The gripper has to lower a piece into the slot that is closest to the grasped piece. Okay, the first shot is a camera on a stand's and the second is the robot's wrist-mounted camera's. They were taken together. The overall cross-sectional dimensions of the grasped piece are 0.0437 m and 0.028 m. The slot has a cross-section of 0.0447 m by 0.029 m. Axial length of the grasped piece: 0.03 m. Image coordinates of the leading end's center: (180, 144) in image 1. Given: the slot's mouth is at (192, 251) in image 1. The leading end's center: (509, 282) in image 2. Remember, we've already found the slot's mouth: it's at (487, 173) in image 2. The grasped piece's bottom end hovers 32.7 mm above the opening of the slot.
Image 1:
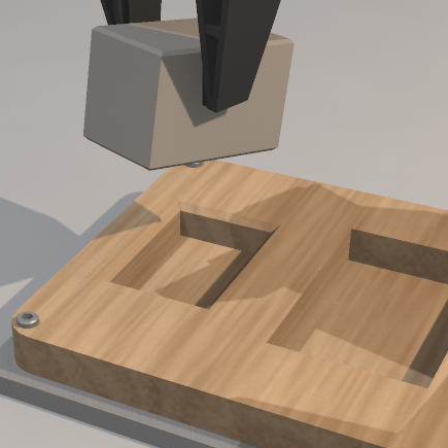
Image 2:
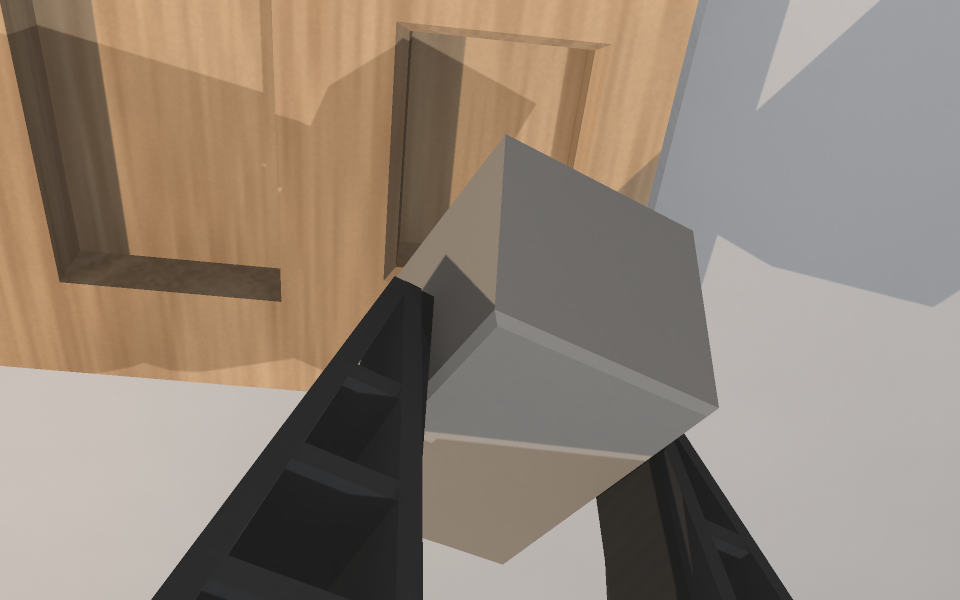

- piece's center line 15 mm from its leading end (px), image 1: (187, 89)
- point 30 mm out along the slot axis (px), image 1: (193, 154)
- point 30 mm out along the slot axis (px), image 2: (486, 277)
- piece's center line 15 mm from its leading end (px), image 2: (505, 366)
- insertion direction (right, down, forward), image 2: [0.01, -0.60, 0.80]
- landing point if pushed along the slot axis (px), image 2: (506, 167)
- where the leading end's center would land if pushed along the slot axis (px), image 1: (179, 250)
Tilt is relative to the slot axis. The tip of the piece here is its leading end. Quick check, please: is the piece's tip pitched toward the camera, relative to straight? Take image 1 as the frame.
Yes
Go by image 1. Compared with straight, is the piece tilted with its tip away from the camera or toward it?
It's tilted with its tip toward the camera.
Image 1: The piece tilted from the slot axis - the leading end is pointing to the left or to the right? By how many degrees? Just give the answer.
6° left
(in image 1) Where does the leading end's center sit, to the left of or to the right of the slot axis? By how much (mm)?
3 mm left
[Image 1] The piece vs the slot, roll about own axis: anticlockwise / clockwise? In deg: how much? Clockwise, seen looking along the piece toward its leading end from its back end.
25° clockwise
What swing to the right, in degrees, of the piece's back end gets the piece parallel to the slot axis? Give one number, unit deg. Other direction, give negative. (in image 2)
+3
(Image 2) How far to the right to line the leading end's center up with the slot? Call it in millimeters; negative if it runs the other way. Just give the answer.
-3
